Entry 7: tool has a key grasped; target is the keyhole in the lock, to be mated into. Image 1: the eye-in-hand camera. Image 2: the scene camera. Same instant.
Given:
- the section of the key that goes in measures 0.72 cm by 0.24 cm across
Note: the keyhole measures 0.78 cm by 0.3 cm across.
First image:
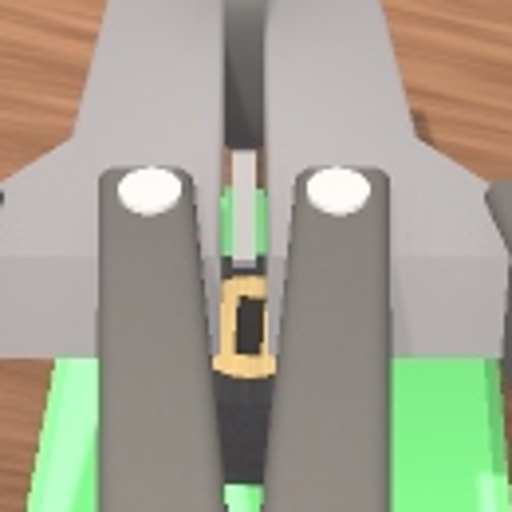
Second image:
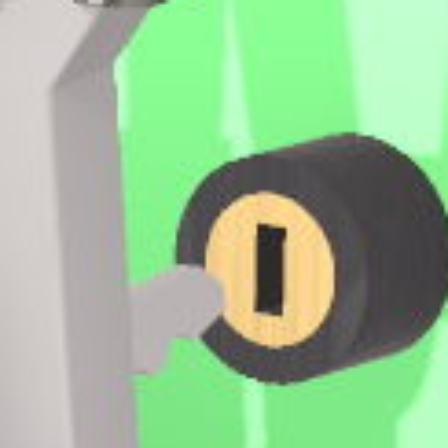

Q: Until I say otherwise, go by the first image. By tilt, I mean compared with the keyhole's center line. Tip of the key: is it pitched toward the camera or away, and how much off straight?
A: Toward, 8°
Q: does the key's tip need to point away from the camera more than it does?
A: yes
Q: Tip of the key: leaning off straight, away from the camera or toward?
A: Toward
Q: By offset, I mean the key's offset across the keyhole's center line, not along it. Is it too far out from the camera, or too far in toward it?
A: Too far out from the camera, 0.8 mm.
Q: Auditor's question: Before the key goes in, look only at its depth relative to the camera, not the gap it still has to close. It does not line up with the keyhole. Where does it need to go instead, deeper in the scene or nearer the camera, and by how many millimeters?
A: Nearer the camera, 0.8 mm
